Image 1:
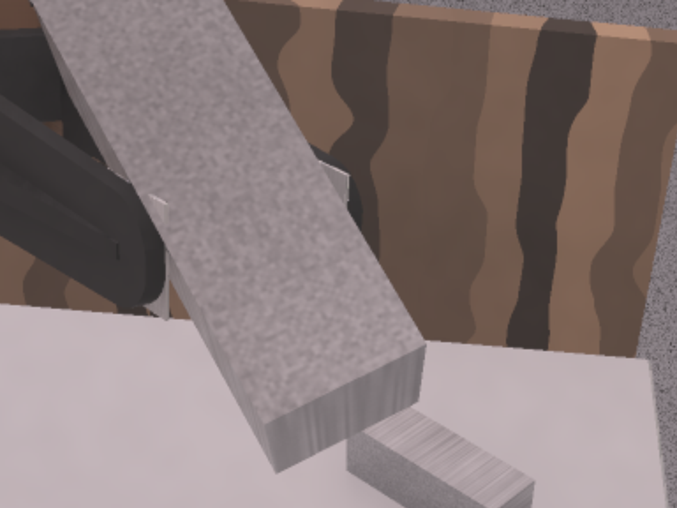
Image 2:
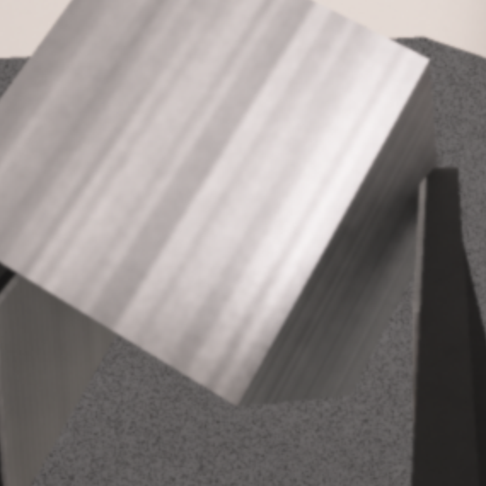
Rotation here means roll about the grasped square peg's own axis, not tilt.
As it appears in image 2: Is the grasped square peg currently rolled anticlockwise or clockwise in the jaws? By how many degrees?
28 degrees clockwise
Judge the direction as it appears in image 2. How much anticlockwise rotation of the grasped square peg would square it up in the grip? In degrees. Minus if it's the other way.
28
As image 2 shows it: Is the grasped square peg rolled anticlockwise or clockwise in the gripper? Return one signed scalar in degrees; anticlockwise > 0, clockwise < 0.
-28
